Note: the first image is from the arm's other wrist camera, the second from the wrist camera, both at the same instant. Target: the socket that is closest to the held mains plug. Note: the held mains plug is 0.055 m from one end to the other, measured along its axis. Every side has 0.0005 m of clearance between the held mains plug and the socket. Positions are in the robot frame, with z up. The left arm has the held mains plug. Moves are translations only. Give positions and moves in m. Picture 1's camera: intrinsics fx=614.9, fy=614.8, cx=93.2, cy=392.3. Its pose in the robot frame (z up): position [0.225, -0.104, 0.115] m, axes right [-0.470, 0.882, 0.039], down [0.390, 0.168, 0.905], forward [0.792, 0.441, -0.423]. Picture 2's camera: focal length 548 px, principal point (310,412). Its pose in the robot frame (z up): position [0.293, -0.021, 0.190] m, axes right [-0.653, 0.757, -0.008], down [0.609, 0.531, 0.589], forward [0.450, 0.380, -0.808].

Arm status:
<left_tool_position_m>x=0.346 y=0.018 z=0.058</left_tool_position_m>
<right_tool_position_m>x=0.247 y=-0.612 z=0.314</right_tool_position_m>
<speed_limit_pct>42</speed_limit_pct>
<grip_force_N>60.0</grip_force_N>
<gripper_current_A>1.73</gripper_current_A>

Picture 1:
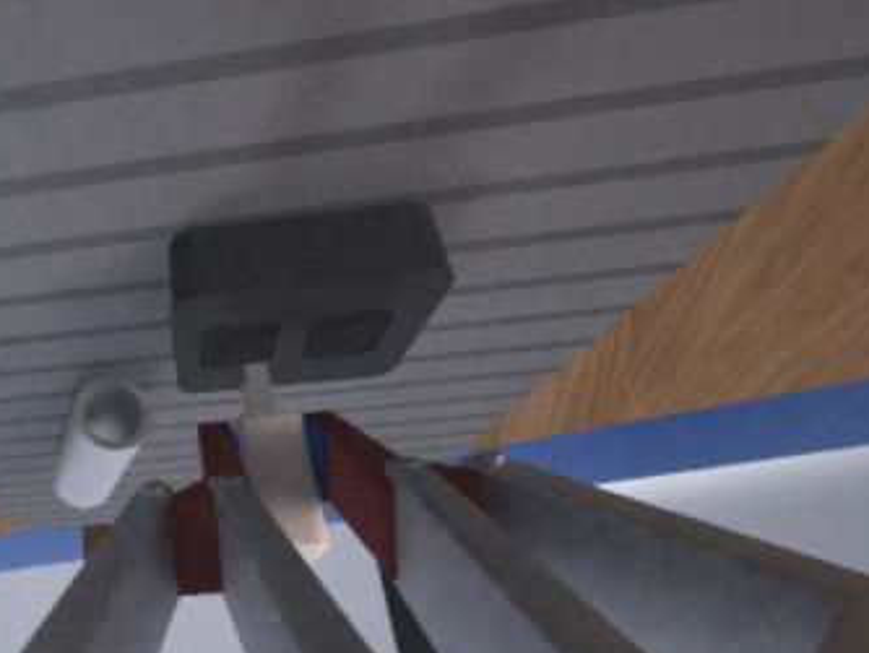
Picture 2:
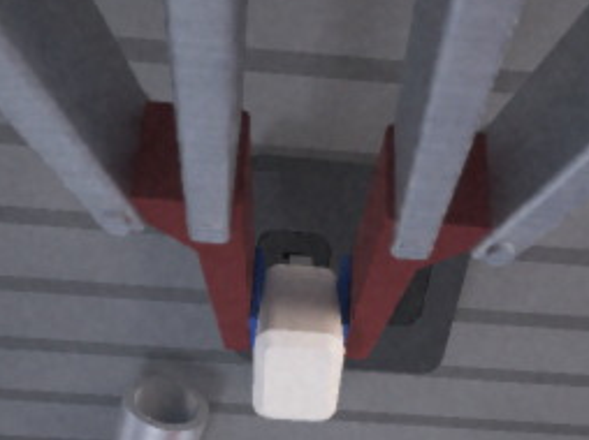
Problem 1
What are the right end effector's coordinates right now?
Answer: x=0.247 y=-0.612 z=0.314
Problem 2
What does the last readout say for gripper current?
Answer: 1.73 A
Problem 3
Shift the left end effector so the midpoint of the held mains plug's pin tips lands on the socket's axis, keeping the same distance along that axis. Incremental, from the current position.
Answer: x=0.005 y=0.000 z=0.000
